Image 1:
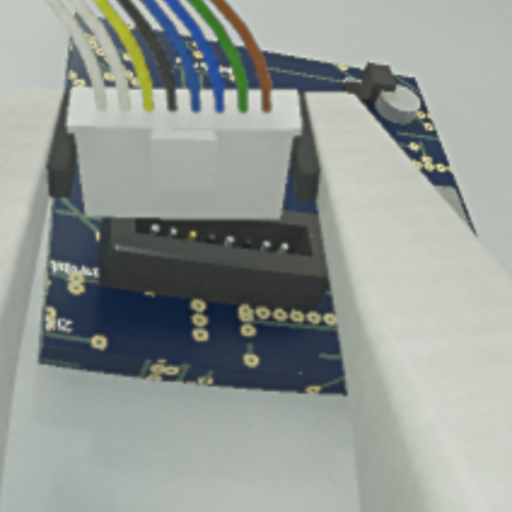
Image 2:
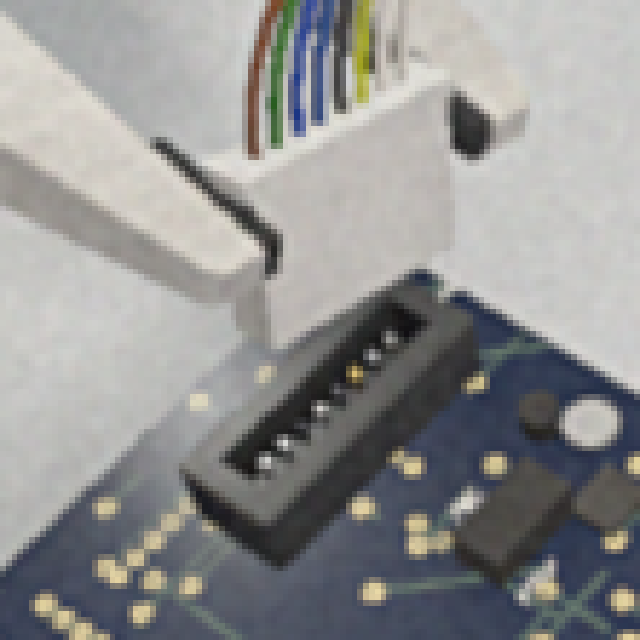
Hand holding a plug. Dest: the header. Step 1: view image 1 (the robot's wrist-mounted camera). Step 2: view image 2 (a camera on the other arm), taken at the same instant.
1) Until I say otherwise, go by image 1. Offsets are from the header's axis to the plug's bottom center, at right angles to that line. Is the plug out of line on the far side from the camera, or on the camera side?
On the camera side, 4 mm.

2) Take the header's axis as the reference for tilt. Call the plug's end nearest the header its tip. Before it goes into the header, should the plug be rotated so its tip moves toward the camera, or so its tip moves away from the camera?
It should be rotated so its tip moves toward the camera.

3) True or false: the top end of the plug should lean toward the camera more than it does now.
False

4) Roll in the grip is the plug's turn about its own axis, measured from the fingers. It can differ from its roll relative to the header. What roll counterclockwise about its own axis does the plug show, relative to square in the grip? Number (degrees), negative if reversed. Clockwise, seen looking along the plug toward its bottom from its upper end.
0

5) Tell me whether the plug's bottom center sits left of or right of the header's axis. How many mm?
Left, 6 mm

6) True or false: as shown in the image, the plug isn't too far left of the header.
False

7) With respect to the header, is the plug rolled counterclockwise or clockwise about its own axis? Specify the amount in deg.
Clockwise, 2°

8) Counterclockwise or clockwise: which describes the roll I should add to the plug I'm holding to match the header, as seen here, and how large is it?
Counterclockwise, 2°.

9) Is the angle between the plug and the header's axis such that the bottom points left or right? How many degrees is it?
Right, 11°

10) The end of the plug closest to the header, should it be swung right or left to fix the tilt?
It should be swung left.
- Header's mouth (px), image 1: (224,230)
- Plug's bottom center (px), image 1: (183,202)
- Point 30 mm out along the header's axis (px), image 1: (304,49)
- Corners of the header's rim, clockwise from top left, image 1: (134,201), (307,226), (313,257), (134,232)
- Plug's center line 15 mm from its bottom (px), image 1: (184,123)
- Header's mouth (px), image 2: (326,389)
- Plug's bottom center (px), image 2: (350,288)
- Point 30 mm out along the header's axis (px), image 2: (257,165)
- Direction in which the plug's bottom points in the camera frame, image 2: [0.02, 0.74, 0.67]
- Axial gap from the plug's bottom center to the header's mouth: 6 mm
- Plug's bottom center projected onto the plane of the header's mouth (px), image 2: (361,329)
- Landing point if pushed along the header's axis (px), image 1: (170,234)
